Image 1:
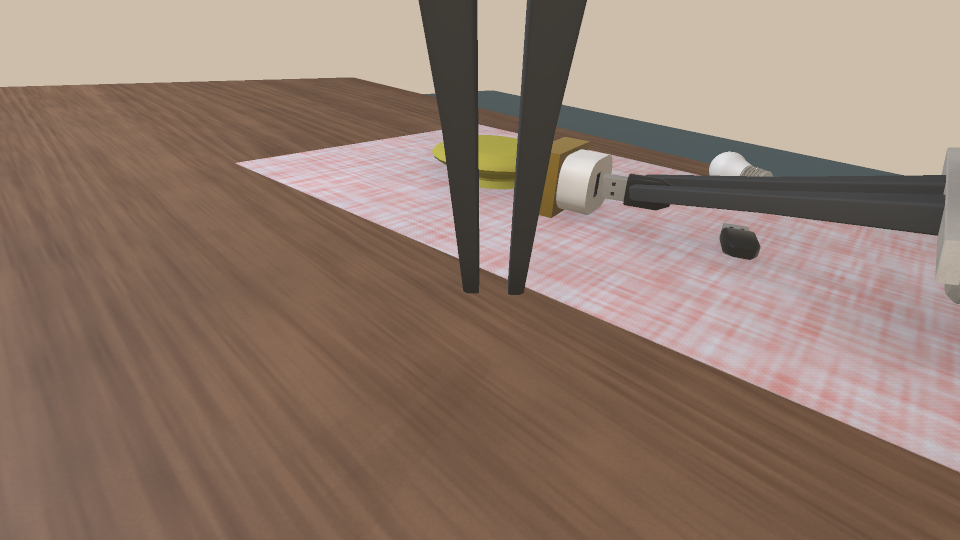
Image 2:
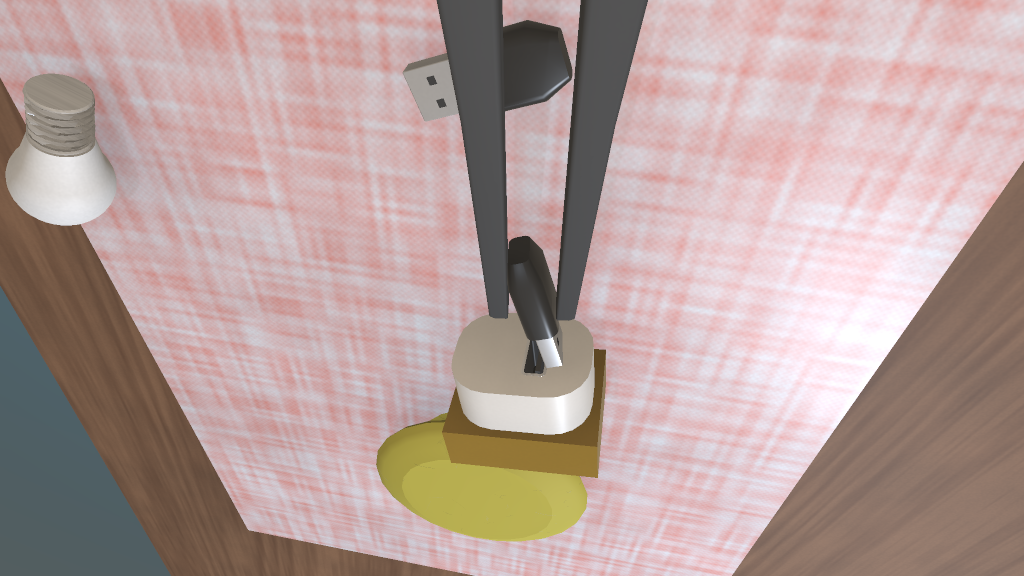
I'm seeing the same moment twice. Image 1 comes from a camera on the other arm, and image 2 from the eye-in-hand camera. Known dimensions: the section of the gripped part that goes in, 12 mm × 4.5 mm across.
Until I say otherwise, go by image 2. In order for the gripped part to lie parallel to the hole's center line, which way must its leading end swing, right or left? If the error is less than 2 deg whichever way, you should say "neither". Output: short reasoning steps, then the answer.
Leading end at [554, 350]
30 mm back along its center line: [523, 264]
If it were straight, that would be at [547, 262]
The difference has a component of 23.2 px left
At about 4.33 px/mm, that's 23.2 / 4.33 = 5.4 mm
Its tail end leans asin(5.4 / 30) = 10° that way, so its leading end points right
Answer: Left

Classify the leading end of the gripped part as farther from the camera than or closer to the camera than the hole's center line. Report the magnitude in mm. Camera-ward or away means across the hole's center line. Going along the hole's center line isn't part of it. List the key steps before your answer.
Image 2: leading end at [554, 350], hole at [536, 355]
Image 1: leading end at [602, 185], hole at [596, 184]
Let g be the gap along the axis, d the offset away from image 2's camera, and s the offset to the right in image 2
s ≈ 4.9 mm
In image 2 it looks 0.8 mm out along the axis: 0.66 g + 0.75 d - 0.02 s = 0.8
In image 1 it looks 2.9 mm out along the axis: 0.96 g + 0.13 d - 0.25 s = 2.9
Solving: g = 4.7 mm, d = -2.9 mm
Answer: Closer, 2.9 mm

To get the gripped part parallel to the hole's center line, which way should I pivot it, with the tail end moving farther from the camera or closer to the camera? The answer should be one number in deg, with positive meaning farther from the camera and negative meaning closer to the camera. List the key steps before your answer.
If it were straight, the gripped part would be seen about 42° from end-on
It's seen about 45° from end-on
Its tail end leans 45 - 42 = 3° farther from the camera, so its leading end points closer to the camera
Answer: -3

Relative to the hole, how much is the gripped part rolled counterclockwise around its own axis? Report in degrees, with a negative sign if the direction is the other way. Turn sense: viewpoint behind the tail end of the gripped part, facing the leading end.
+8
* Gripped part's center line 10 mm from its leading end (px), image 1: [622, 188]
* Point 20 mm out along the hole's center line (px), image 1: [634, 193]
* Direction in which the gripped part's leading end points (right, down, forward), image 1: [-0.93, -0.21, 0.30]
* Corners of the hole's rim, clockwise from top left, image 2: [530, 337], [549, 338], [542, 374], [523, 372]
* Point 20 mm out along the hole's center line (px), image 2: [530, 302]
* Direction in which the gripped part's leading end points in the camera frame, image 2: [0.28, 0.73, 0.62]
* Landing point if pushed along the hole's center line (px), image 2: [555, 362]
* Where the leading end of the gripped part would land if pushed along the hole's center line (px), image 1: [594, 183]

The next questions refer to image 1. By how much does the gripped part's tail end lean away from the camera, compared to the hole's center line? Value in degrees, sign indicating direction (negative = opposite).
+10
